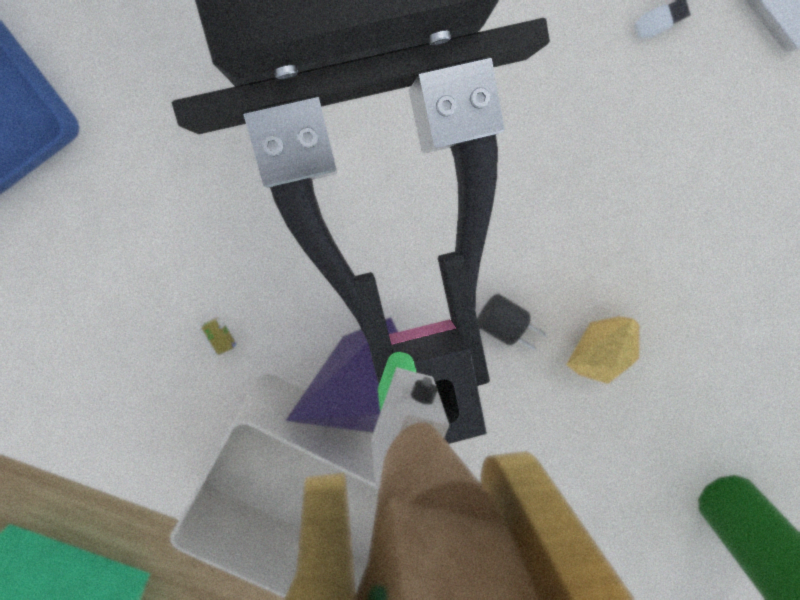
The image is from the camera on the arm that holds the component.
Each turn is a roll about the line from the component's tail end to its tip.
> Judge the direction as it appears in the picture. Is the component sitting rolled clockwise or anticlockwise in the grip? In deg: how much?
Clockwise, 21°
